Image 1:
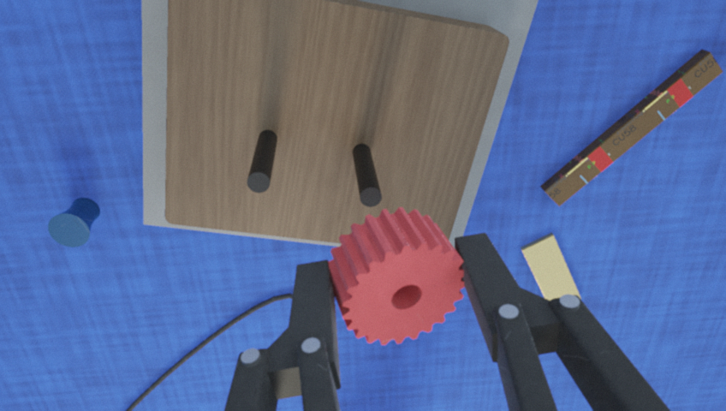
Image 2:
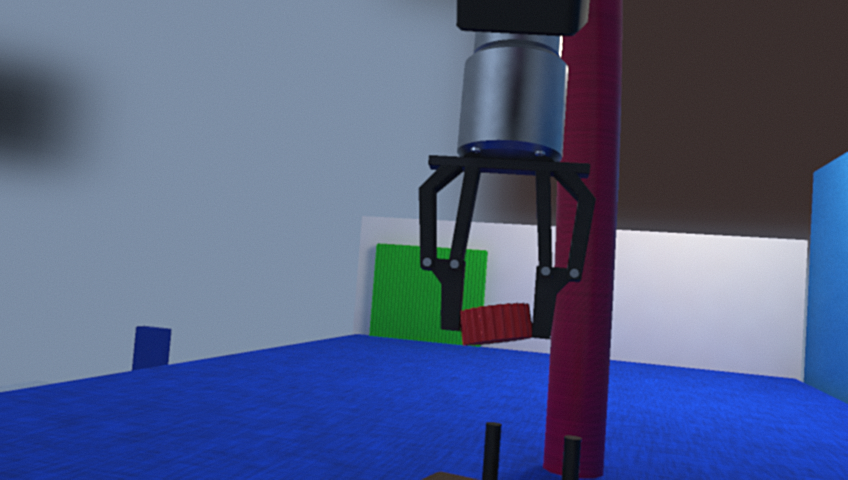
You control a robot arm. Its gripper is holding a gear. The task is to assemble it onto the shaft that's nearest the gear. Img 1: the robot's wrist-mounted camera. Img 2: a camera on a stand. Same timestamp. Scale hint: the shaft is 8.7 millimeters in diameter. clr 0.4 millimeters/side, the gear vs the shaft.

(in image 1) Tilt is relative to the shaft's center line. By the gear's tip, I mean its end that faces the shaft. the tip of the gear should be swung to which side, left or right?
right
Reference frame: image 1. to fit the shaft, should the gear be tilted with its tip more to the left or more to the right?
right
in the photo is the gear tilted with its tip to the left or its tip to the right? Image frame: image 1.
left
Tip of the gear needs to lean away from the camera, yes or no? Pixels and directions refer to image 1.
Yes
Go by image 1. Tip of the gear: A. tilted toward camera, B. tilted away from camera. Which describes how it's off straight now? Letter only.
A
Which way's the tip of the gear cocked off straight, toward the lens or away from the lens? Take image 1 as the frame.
Toward
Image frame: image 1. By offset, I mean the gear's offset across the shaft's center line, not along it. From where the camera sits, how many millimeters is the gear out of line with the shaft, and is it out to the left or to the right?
0.8 mm, to the right
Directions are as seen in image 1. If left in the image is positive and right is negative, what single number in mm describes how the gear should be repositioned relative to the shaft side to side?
+0.8 mm
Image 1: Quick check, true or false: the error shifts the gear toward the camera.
True
